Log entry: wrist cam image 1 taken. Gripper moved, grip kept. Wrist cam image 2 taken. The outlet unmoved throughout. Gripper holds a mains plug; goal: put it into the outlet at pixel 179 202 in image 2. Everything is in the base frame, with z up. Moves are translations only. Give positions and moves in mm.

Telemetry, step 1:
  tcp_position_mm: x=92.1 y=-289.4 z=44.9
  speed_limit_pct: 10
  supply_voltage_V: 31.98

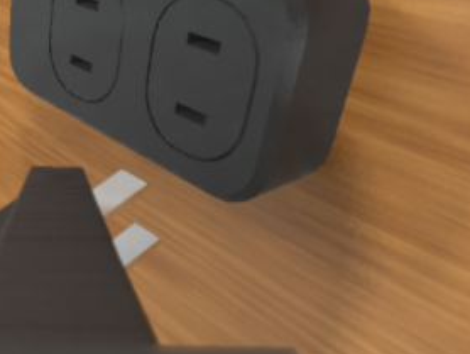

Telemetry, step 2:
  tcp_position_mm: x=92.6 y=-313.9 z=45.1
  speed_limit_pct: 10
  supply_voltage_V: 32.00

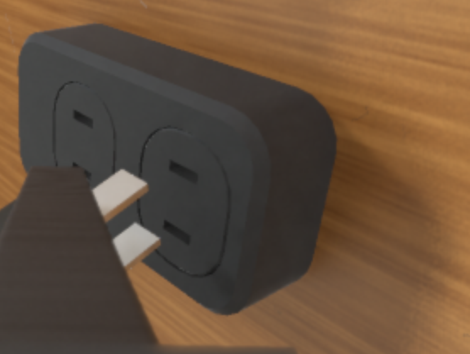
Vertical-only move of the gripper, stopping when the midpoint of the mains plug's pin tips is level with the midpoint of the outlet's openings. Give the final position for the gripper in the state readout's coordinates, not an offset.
x=92.6 y=-313.9 z=35.3
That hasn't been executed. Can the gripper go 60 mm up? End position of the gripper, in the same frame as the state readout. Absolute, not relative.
x=92.6 y=-313.9 z=105.1
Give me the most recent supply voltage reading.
32.00 V
